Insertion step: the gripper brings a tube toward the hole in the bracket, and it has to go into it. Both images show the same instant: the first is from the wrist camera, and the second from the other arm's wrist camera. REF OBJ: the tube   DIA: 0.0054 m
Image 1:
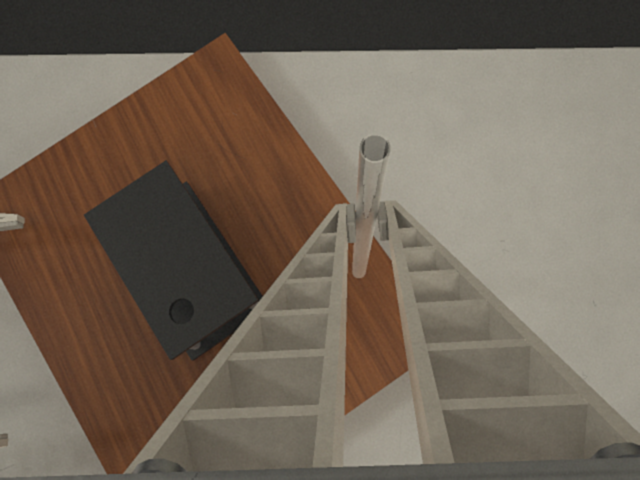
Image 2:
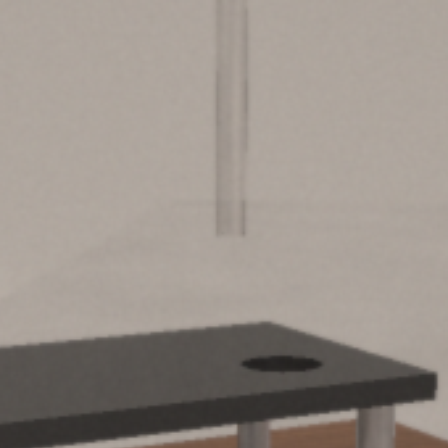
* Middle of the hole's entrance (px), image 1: [181, 311]
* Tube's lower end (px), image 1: [358, 271]
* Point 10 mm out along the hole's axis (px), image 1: [173, 308]
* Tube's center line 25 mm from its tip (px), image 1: [360, 260]
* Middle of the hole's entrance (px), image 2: [281, 363]
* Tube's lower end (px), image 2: [231, 234]
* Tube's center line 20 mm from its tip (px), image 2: [231, 117]
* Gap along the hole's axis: 8 mm
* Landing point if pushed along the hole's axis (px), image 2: [231, 279]
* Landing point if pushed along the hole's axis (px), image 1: [359, 274]
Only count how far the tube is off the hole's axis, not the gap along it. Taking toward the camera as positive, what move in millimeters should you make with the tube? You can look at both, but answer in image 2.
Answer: 76 mm
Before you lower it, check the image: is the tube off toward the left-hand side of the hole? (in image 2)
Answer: Yes
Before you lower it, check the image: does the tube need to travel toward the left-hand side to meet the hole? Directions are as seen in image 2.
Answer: No
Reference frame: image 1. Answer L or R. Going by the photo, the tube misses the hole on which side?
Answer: R
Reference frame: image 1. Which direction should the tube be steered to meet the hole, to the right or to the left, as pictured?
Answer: It should be steered to the left.
